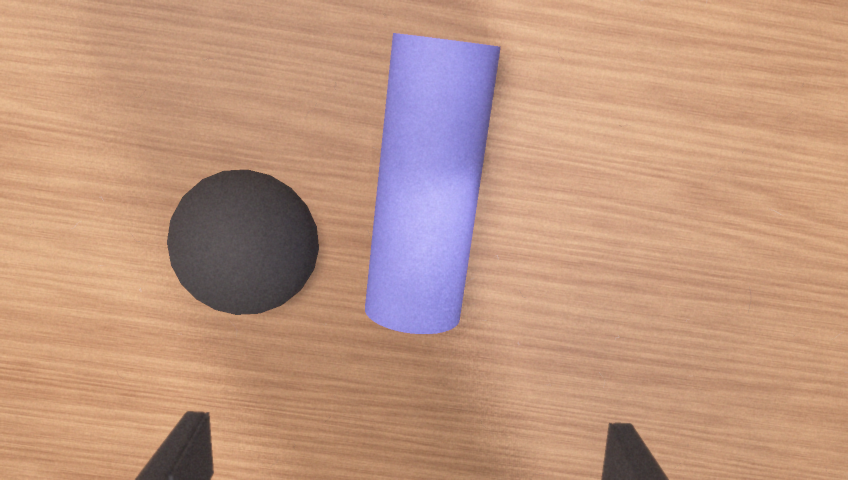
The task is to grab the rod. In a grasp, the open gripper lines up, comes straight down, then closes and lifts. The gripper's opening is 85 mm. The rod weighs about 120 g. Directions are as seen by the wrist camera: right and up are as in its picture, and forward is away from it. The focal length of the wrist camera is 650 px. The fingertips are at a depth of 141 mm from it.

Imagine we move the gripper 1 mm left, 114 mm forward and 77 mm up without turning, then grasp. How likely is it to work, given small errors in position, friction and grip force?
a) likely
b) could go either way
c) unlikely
a

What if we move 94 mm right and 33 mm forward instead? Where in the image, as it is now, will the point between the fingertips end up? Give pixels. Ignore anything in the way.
(762, 408)

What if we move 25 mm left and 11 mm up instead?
(294, 399)
